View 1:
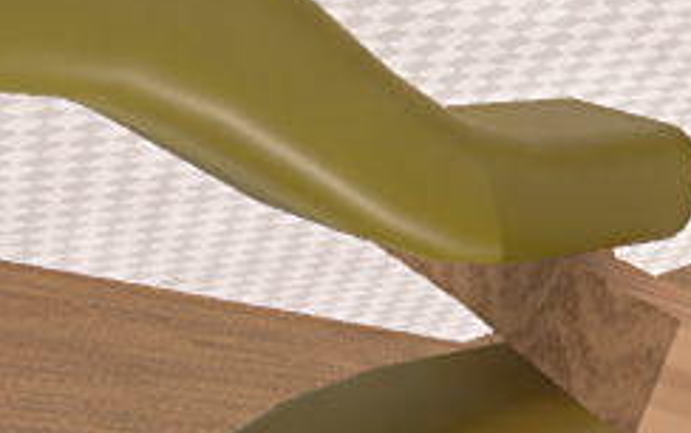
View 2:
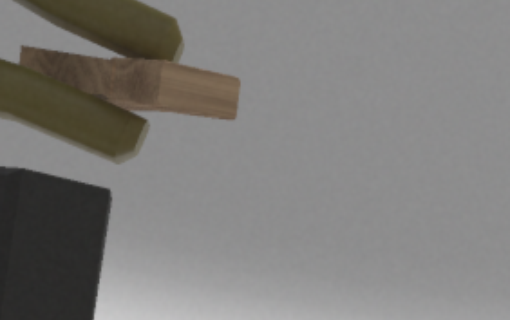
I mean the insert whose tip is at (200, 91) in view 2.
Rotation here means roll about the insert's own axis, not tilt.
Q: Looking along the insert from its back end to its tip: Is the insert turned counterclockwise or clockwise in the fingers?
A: Clockwise
